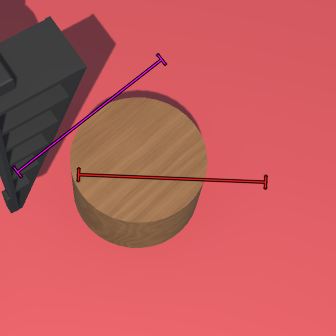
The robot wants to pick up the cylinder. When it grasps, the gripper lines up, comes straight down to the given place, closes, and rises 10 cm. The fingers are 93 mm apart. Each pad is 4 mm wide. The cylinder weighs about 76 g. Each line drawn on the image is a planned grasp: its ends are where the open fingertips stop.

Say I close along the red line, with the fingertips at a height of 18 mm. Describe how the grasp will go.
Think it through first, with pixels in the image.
Open fingertips: (78, 174) and (265, 182)
Way in: a finger hits the cylinder at (74, 154).
Answer: A finger hits the cylinder on the way in.
